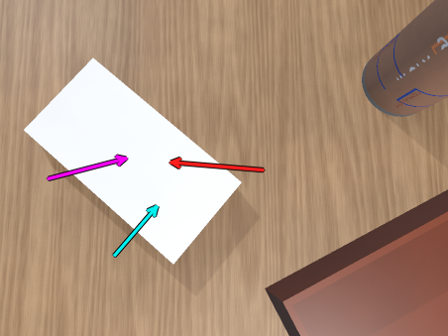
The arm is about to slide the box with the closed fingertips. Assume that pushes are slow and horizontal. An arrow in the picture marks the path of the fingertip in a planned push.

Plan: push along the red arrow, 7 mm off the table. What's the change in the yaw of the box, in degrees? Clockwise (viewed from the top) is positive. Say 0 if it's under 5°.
8
